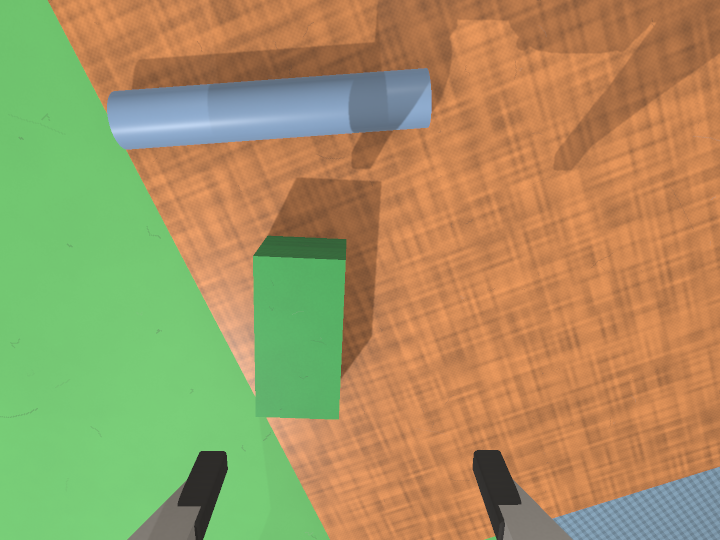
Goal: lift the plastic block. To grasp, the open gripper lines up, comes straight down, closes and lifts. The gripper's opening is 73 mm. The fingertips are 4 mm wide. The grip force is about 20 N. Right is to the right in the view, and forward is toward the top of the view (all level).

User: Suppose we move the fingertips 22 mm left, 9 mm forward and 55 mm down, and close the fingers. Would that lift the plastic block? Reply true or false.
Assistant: false

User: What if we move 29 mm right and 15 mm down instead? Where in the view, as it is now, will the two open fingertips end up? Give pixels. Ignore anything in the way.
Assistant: [329, 428] and [551, 428]

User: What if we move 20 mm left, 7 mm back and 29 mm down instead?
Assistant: [194, 421] and [398, 420]

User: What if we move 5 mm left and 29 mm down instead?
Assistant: [232, 405] and [438, 404]

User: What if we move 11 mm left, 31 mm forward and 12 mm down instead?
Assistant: [190, 346] and [433, 346]
